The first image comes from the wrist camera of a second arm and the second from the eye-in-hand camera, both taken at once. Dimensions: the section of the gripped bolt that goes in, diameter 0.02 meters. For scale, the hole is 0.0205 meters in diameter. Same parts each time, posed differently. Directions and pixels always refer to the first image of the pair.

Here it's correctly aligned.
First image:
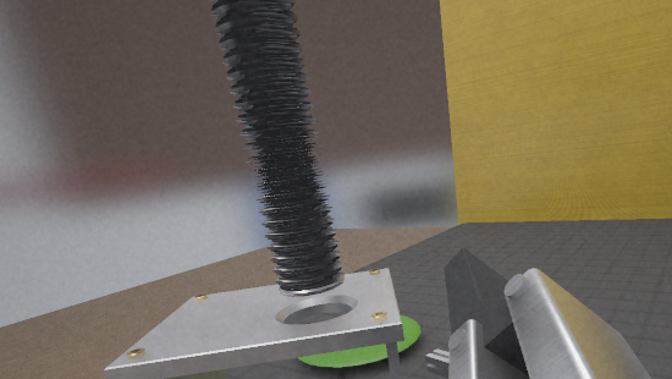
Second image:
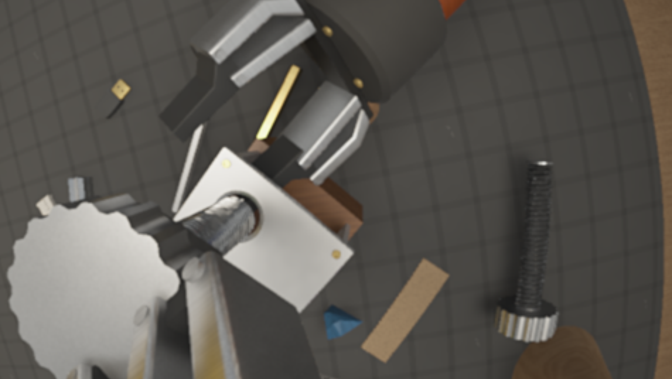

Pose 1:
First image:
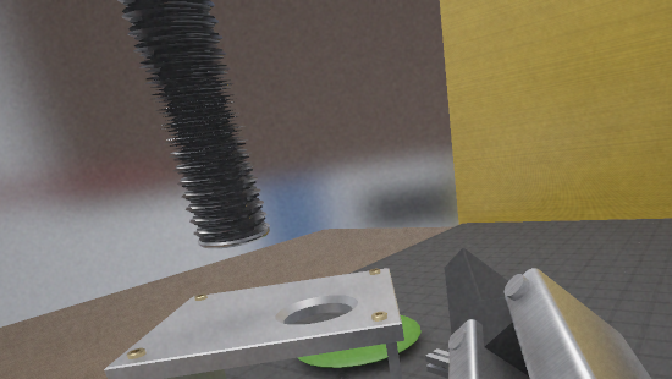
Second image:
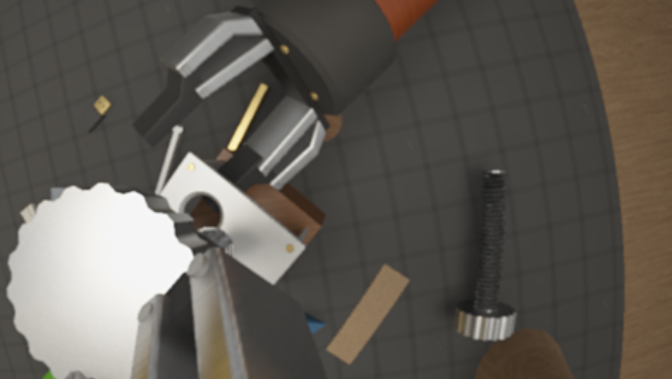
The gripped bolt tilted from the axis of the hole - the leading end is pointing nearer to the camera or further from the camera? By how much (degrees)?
Further, 7°
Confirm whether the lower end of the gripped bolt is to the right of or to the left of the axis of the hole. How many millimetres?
Left, 17.6 mm
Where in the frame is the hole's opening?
x=317, y=308
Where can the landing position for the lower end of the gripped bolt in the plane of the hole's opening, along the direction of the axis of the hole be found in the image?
x=256, y=316

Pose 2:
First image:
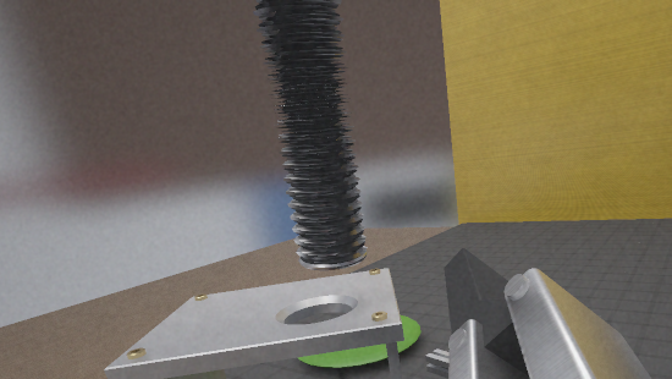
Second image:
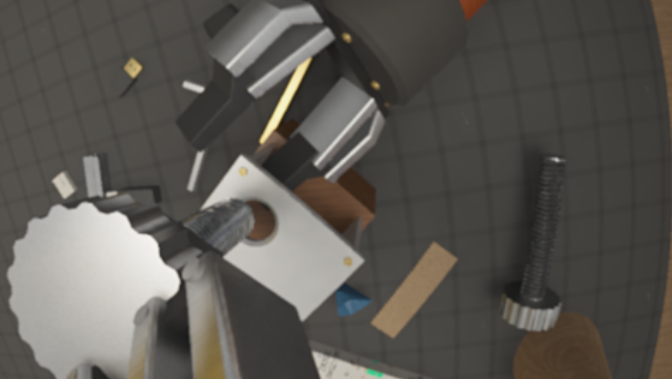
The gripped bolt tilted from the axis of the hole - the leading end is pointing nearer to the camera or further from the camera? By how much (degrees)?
Further, 7°
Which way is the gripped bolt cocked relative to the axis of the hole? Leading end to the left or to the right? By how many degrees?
Left, 2°
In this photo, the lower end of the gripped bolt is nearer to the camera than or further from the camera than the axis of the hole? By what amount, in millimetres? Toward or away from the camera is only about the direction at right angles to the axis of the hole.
Nearer, 2.0 mm
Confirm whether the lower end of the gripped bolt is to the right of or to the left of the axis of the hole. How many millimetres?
Right, 7.4 mm
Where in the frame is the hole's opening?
x=317, y=308
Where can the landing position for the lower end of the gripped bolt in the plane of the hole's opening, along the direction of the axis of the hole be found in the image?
x=342, y=306

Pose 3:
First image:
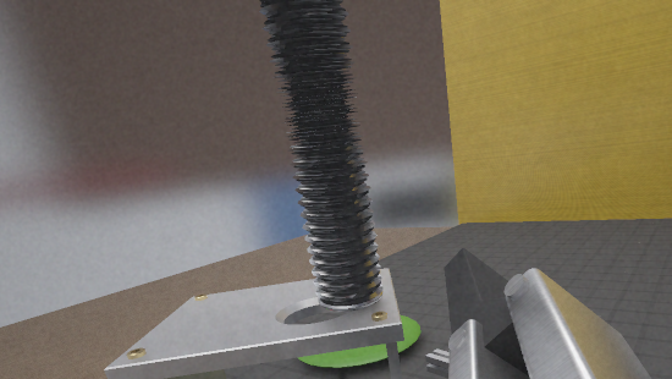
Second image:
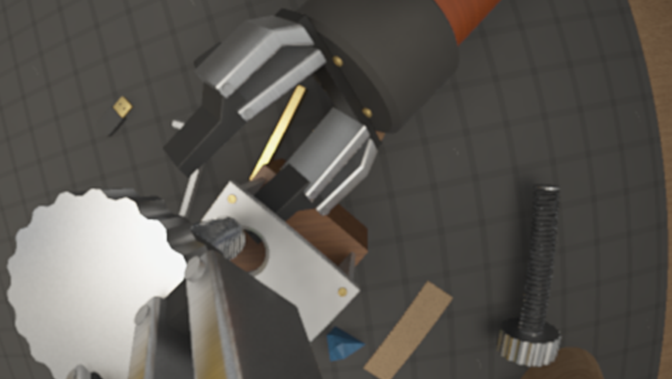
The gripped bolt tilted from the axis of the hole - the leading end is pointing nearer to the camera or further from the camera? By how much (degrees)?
Further, 6°
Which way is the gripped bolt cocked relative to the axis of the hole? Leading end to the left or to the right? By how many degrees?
Left, 1°
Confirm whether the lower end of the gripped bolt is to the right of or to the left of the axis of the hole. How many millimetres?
Right, 10.4 mm
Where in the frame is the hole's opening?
x=317, y=308
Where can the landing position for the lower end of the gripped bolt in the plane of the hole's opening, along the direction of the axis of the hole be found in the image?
x=352, y=303

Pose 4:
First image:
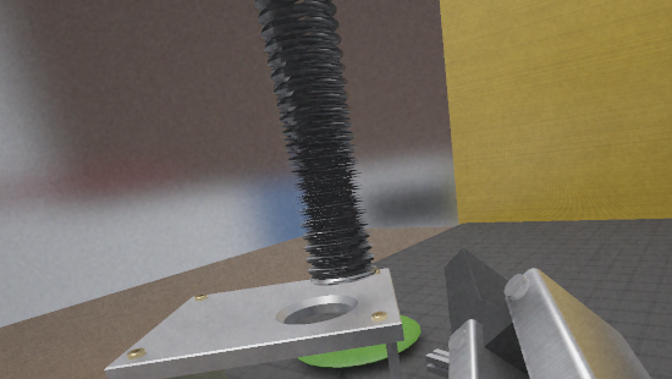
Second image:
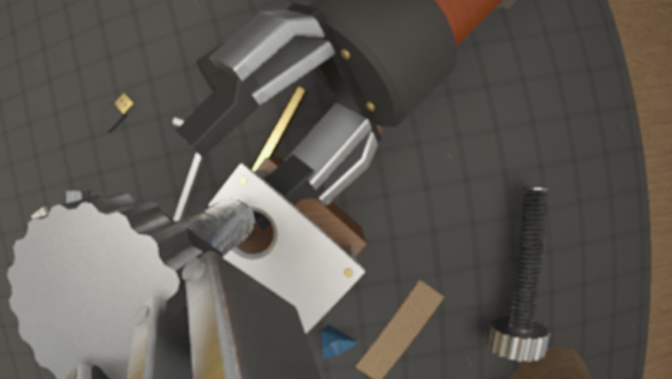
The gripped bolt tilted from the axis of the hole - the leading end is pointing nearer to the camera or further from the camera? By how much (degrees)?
Nearer, 4°
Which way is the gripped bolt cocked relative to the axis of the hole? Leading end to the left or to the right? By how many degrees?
Left, 1°
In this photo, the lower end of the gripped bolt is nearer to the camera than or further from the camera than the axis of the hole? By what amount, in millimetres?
Nearer, 2.8 mm
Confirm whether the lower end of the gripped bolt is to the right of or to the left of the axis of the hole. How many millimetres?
Right, 9.3 mm
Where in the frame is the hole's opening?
x=317, y=308
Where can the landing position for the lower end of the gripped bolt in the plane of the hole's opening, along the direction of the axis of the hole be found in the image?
x=349, y=305
